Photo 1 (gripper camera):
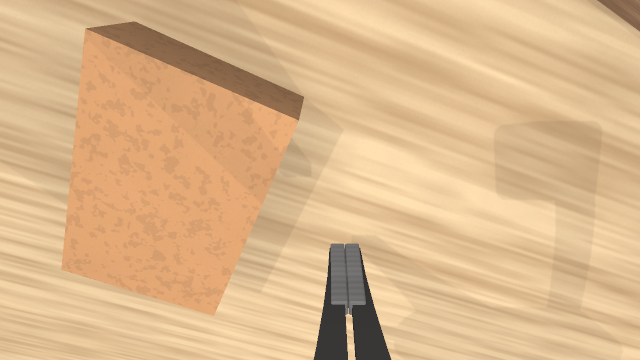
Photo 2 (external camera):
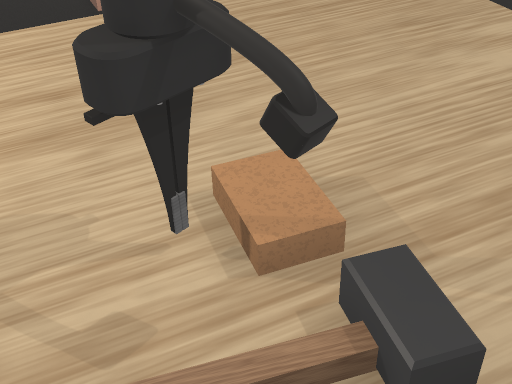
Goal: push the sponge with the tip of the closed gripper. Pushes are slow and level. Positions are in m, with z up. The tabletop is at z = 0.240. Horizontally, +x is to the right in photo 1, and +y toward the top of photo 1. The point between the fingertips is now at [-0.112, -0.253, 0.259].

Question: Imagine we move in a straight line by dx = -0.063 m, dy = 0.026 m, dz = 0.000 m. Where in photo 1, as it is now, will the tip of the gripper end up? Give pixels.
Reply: [196, 199]

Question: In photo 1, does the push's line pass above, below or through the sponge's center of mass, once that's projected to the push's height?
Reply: Through it

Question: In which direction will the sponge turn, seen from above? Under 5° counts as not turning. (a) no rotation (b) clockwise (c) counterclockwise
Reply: a
